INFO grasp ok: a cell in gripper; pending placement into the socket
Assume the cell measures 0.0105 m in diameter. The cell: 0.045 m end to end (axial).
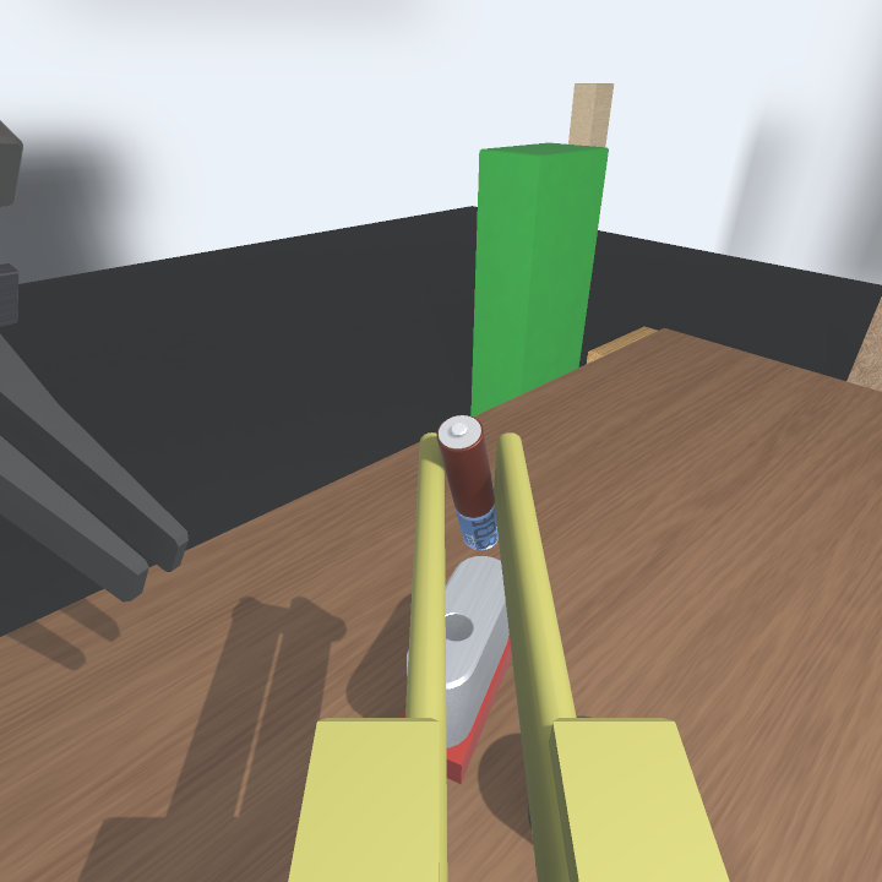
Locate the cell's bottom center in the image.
[481, 534]
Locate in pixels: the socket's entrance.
[456, 626]
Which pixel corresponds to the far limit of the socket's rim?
[456, 613]
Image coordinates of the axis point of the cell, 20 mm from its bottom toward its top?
[472, 493]
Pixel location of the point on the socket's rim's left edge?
[439, 625]
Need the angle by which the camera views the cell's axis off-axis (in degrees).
31.0
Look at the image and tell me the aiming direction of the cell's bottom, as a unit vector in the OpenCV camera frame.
[0.16, 0.63, 0.76]
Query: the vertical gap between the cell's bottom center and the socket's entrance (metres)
0.0491
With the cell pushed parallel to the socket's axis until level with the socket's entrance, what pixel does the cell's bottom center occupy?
[475, 650]
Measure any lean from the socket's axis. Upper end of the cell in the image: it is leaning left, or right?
left
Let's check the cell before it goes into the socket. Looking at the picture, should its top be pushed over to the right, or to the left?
Right
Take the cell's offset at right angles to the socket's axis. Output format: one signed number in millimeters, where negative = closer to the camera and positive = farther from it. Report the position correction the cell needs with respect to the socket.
9.3
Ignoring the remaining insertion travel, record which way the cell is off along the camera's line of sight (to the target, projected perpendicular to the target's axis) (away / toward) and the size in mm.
Toward, 9.3 mm
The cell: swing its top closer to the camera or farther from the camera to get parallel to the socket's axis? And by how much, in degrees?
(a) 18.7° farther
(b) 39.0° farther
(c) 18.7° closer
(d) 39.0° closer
a
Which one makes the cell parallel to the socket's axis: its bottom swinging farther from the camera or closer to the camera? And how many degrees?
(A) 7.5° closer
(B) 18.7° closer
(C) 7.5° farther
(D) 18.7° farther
B
